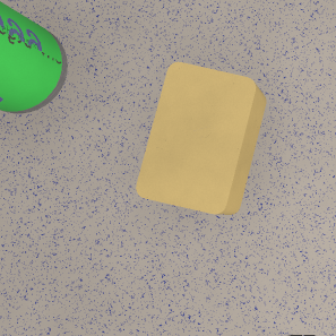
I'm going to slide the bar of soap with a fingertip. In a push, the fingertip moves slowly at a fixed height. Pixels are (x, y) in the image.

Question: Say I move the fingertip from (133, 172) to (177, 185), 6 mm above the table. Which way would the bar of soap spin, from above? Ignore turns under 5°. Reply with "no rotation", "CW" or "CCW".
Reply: CCW
